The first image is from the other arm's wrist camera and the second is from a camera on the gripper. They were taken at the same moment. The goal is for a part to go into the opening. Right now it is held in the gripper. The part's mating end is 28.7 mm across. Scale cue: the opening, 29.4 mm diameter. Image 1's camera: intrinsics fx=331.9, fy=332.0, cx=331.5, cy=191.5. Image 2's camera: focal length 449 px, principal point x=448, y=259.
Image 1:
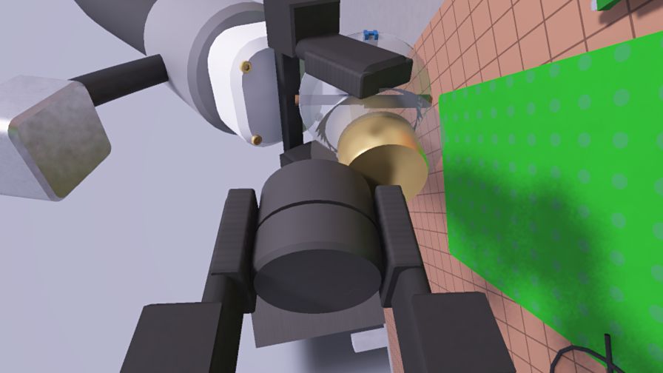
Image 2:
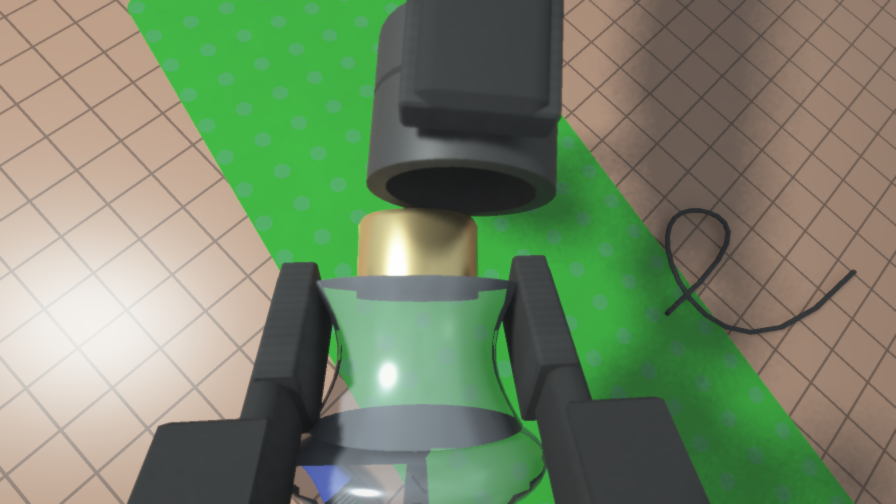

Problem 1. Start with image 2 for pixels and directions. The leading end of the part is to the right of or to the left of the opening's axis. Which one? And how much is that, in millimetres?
Left, 8.7 mm
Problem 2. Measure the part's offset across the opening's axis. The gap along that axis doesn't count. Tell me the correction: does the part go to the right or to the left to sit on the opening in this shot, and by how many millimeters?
To the right, 8.7 millimeters
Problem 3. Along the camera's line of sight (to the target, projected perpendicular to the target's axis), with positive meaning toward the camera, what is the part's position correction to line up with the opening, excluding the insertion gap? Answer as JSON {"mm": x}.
{"mm": 22.2}
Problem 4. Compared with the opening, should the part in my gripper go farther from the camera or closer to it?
It should go closer to the camera.
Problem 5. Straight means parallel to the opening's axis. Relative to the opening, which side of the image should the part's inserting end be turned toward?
Right
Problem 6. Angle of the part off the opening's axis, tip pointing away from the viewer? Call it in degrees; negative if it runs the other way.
0
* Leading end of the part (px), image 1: x=385, y=179
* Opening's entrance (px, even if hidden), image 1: x=316, y=201
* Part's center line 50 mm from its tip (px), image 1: x=365, y=105
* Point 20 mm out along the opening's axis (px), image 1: x=315, y=162
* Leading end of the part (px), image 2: x=418, y=222
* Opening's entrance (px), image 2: x=460, y=193
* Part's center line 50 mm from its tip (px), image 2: x=416, y=437
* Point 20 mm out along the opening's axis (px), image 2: x=454, y=295
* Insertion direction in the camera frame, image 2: [0.06, -0.99, 0.15]
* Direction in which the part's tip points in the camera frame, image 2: [0.00, -0.99, 0.15]
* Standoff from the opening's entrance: 1.2 mm
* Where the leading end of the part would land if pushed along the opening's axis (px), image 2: x=419, y=217
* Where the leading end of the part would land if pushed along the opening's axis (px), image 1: x=385, y=182
